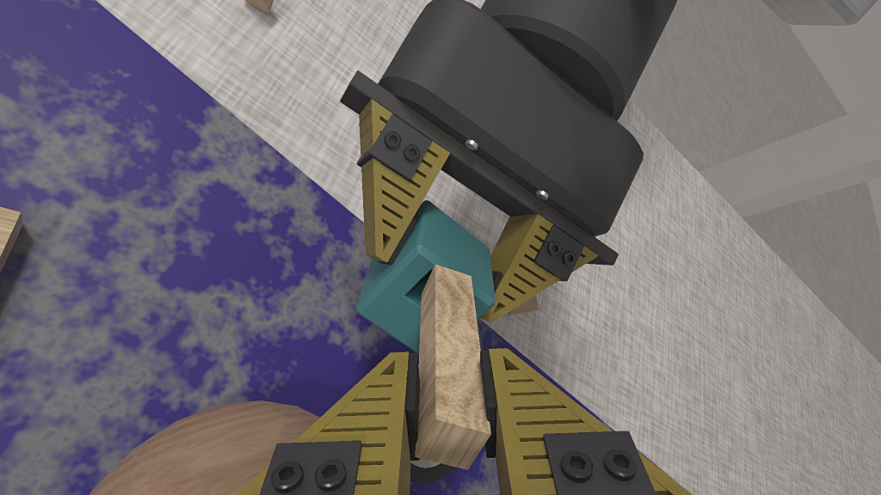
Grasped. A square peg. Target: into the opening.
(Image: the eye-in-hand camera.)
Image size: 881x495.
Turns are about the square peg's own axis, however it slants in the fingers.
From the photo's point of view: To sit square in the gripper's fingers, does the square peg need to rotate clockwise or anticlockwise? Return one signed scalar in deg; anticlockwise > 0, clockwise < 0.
24
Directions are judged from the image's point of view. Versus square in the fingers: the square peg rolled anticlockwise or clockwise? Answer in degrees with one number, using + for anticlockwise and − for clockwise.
-24
